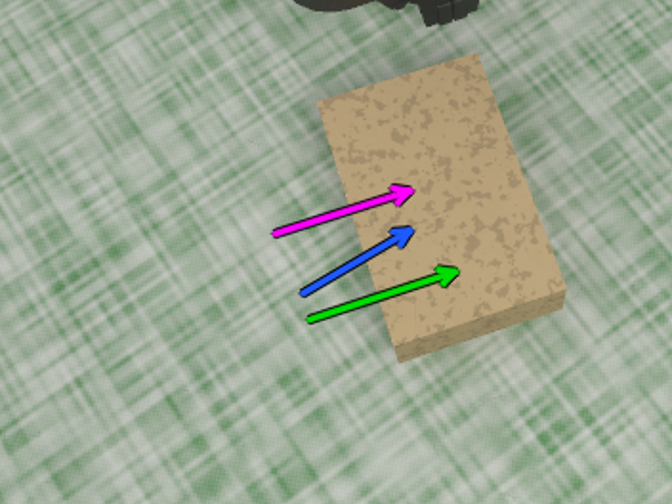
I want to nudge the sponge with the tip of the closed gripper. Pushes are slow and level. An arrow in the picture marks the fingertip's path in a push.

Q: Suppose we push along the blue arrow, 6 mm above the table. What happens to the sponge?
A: It slides along with almost no turn.
